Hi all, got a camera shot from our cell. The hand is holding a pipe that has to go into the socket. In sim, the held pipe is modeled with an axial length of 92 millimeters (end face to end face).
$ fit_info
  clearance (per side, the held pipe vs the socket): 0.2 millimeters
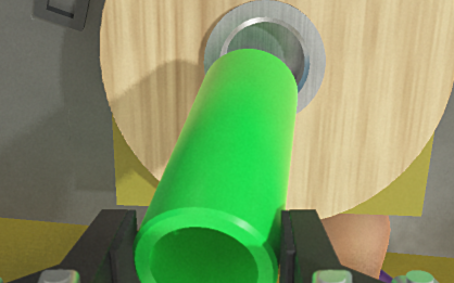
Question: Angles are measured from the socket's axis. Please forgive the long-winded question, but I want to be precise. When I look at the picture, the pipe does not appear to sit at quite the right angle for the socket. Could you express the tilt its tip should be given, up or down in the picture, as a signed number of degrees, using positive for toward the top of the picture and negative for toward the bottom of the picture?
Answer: -14.0°
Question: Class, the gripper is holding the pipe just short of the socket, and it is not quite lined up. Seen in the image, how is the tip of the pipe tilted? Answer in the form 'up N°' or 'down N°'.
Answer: up 14.0°
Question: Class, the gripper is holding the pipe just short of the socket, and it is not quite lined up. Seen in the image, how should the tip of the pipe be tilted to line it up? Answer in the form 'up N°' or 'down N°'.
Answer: down 14.0°
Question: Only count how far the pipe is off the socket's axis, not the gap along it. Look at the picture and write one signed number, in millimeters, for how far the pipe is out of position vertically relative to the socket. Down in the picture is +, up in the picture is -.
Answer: +4 mm
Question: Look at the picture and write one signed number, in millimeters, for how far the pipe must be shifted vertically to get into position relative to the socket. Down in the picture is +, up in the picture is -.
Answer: -4 mm
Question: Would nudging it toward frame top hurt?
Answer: No
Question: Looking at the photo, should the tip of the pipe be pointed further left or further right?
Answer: It should be pointed further left.
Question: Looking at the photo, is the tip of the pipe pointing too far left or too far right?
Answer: It's pointing too far right.
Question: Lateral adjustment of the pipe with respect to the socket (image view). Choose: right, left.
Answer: Right
